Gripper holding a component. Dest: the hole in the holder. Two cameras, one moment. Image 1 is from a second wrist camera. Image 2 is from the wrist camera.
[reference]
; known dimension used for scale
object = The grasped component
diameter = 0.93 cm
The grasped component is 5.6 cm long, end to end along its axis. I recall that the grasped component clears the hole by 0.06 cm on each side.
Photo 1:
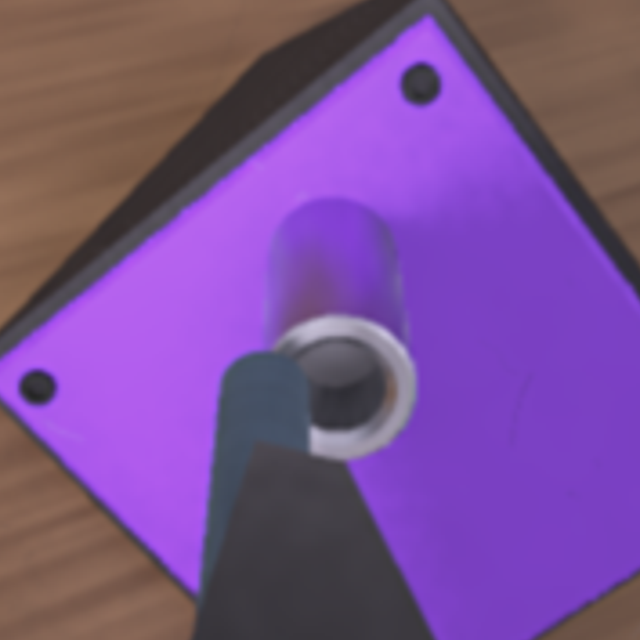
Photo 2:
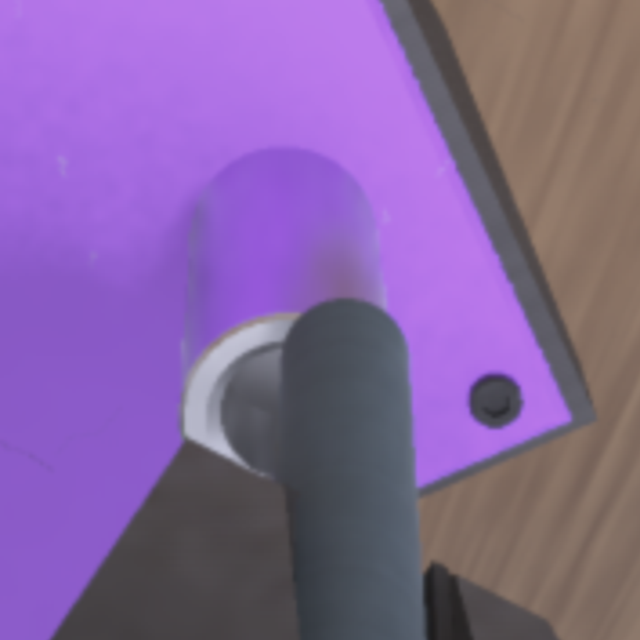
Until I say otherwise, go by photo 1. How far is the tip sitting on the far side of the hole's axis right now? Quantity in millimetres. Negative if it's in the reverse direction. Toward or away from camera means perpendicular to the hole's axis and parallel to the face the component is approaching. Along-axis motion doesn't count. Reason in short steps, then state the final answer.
Photo 1: tip at x=264, y=386, hole at x=337, y=392
Photo 2: tip at x=345, y=353, hole at x=289, y=419
Let g be the gap along the axis, d the offset away from photo 1's camera, and s the offset to the right in photo 1
s ≈ -7.6 mm
In photo 1 it looks -0.8 mm out along the axis: 0.41 g + 0.91 d + 0.05 s = -0.8
In photo 2 it looks -4.7 mm out along the axis: 0.39 g - 0.24 d + 0.89 s = -4.7
Solving: g = 3.9 mm, d = -2.2 mm
So: -2.2
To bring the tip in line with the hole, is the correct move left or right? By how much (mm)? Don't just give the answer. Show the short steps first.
Tip at x=264, y=386, hole at x=337, y=392
Gap along the axis ≈ 4.0 mm
Pushed straight in, it lands at x=265, y=371
Its miss has a component of 72.6 px left
Scale that way ≈ 9.51 px/mm
Offset = 72.6 / 9.51 = 7.6 mm
So: 7.6 mm right
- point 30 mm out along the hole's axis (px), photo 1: x=343, y=529
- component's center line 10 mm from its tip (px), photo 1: x=262, y=431
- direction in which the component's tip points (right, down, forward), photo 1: [-0.01, -0.52, 0.85]
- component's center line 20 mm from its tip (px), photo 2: x=345, y=463
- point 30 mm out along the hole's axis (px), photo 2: x=295, y=600
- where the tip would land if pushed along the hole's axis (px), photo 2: x=343, y=333
